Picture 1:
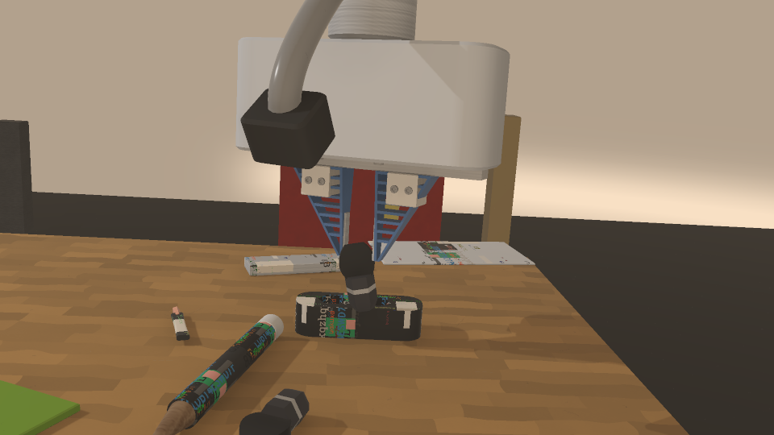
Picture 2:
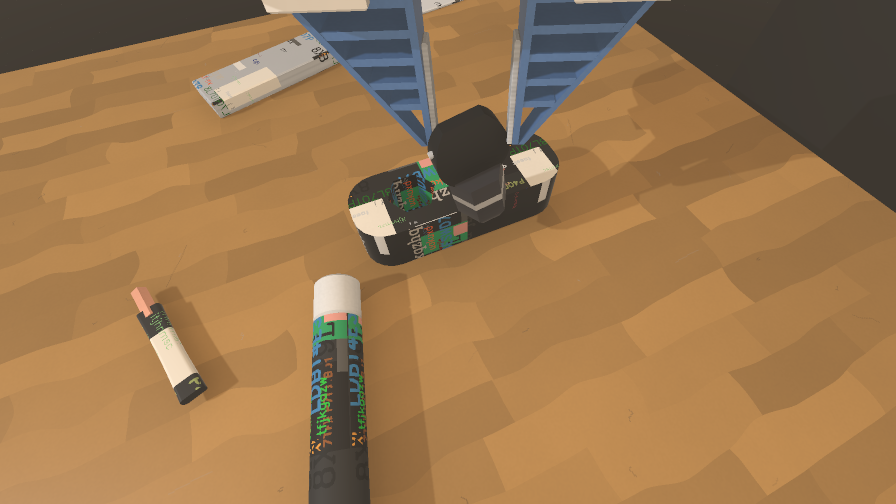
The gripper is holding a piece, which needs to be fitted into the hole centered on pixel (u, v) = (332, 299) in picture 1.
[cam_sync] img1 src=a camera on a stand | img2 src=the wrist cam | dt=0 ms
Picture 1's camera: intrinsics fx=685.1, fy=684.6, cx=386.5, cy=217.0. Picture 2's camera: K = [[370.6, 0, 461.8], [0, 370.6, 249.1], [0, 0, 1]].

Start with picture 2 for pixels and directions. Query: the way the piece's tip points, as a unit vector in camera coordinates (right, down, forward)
[0.20, 0.43, 0.88]
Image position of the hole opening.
(411, 192)
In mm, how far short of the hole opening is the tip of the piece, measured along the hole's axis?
1.3 mm
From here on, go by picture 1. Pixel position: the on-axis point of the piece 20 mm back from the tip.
(359, 274)
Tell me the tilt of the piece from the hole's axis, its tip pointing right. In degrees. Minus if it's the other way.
12.0
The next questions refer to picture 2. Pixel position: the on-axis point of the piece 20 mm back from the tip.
(474, 168)
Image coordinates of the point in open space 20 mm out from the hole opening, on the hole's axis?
(402, 146)
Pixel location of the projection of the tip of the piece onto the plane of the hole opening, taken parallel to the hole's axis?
(484, 209)
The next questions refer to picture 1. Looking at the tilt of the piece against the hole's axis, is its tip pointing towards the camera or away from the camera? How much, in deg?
1.5° away
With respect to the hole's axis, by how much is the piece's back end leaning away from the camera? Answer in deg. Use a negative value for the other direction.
-1.5
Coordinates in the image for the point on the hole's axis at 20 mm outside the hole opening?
(333, 266)
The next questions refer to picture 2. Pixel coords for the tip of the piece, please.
(484, 207)
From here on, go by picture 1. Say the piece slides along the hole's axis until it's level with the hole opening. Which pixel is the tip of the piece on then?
(364, 310)
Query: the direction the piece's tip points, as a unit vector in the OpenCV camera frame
[0.15, 0.96, 0.24]
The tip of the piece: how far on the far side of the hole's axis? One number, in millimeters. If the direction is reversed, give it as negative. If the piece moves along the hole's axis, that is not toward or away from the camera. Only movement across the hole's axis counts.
-16.8
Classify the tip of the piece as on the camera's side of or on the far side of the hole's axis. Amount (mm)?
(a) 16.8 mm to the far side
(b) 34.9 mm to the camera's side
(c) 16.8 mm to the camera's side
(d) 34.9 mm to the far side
c
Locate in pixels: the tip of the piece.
(364, 308)
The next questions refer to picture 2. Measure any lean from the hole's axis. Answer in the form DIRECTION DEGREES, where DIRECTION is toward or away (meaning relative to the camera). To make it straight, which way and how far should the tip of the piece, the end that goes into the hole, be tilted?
toward 5.4
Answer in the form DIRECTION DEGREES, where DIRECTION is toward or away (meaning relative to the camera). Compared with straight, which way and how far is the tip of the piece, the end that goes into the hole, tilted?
away 5.4
